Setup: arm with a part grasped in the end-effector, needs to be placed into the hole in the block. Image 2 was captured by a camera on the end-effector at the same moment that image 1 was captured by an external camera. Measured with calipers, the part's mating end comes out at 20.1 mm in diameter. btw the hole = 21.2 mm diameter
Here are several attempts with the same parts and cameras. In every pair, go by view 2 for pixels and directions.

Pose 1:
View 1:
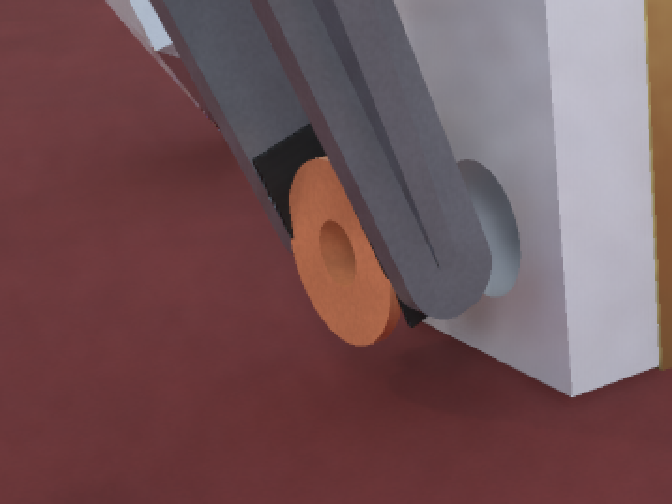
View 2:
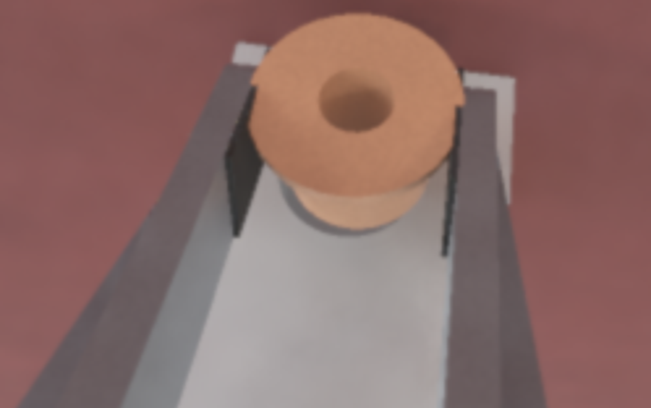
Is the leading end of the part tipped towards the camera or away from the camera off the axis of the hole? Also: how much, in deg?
0 deg
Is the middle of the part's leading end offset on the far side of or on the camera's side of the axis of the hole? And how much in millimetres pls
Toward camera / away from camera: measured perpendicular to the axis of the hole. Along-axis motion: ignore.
camera's side, 2 mm
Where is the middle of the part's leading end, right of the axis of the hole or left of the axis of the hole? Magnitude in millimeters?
right, 1 mm
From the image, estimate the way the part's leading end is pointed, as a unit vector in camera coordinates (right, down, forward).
[-0.08, 0.52, 0.85]

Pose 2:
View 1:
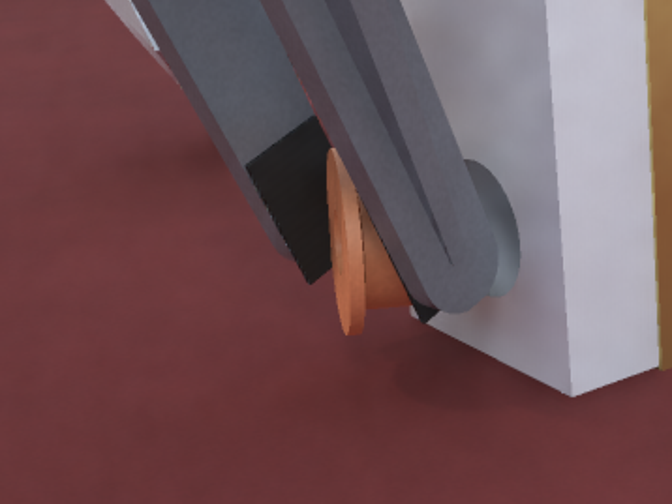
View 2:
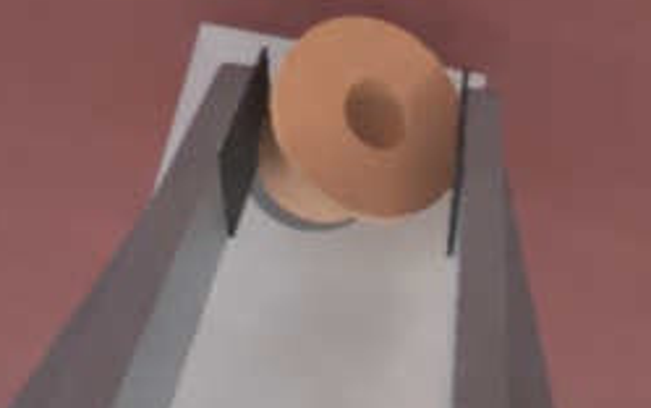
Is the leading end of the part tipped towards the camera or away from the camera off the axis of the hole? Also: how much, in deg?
away, 4 deg
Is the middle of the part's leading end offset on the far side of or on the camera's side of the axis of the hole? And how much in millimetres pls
0 mm
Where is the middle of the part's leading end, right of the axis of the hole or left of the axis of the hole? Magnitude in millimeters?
0 mm
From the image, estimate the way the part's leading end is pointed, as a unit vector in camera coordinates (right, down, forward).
[-0.56, 0.33, 0.76]

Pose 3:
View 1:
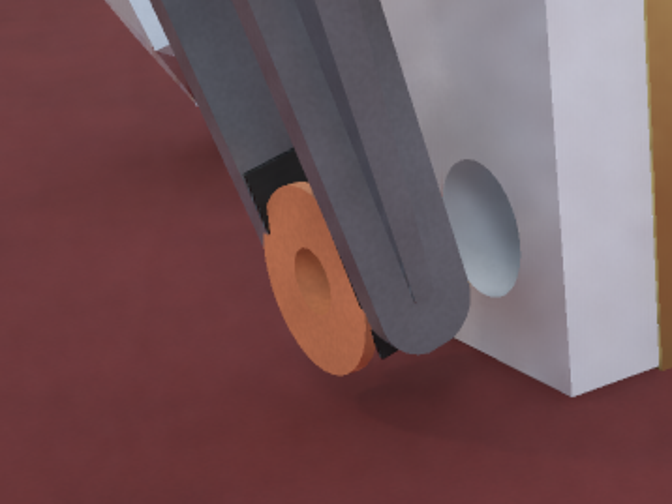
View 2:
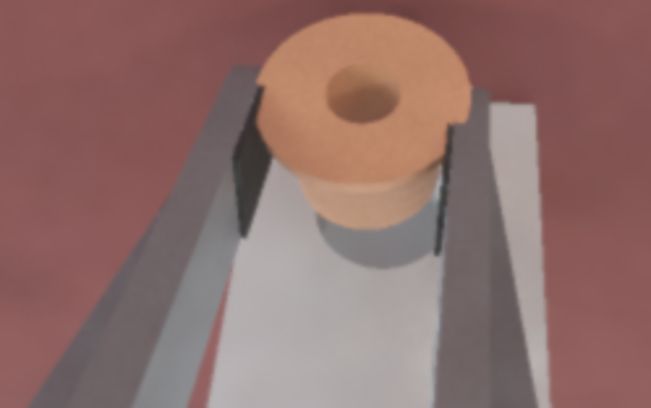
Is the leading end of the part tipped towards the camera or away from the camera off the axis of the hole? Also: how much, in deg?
towards, 1 deg
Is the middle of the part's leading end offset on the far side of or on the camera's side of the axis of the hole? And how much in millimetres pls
0 mm
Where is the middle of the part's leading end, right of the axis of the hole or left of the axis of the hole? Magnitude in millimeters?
left, 2 mm
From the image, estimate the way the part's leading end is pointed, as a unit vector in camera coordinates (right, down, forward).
[-0.05, 0.59, 0.81]

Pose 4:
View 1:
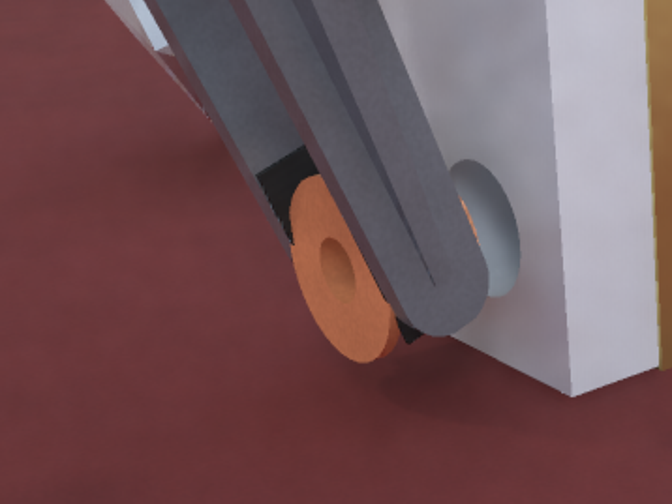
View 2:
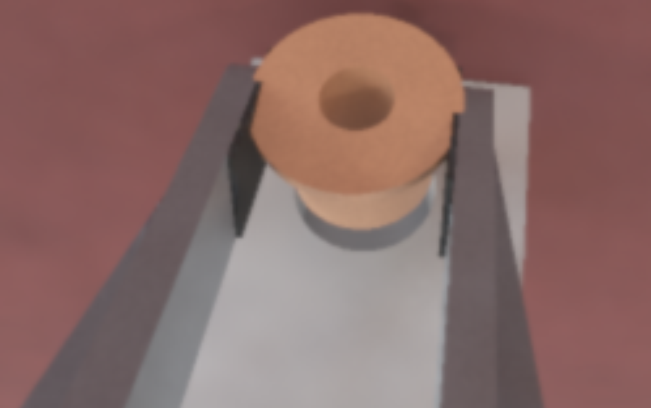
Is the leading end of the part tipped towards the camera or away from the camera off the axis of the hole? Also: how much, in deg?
towards, 1 deg
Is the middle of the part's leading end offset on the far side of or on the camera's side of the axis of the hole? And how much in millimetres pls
0 mm
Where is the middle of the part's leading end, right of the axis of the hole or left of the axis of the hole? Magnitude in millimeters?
0 mm
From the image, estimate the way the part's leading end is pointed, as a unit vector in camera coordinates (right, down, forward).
[-0.05, 0.53, 0.84]
